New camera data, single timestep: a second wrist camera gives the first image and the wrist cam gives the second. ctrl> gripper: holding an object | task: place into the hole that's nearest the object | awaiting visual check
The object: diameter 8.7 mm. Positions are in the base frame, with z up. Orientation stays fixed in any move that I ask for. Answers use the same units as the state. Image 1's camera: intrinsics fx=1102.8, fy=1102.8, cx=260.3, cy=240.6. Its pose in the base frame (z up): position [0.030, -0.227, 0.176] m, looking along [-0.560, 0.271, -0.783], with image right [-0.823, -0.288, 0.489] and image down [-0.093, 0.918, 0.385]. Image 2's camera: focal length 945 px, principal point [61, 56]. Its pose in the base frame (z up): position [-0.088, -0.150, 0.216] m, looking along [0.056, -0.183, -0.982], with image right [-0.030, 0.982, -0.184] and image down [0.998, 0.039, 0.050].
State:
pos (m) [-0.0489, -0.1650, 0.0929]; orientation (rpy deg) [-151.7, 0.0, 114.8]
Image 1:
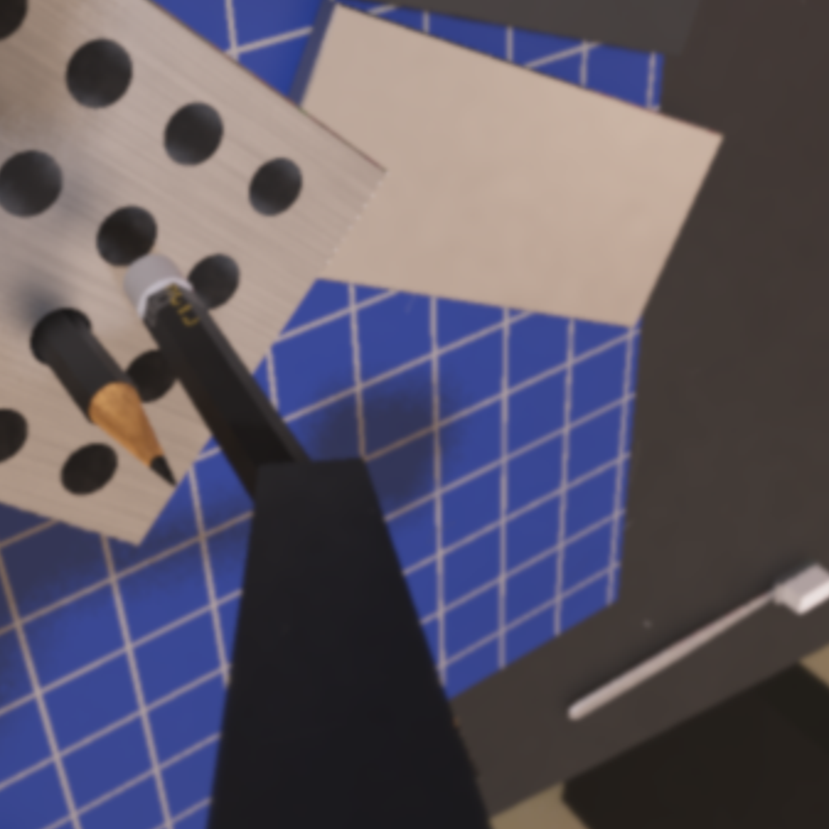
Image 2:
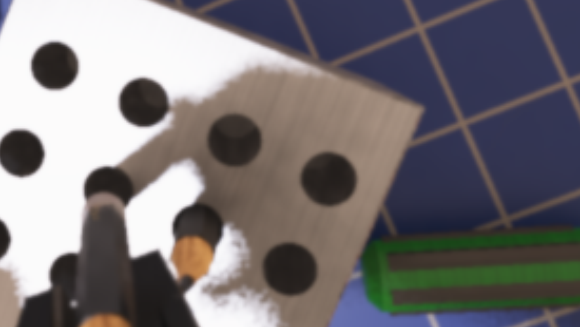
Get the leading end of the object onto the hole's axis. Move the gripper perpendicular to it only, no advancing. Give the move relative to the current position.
[-0.0020, -0.0011, 0.0000]
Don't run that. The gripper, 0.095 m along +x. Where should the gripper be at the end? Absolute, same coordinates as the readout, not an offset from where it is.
[0.0461, -0.1650, 0.0929]
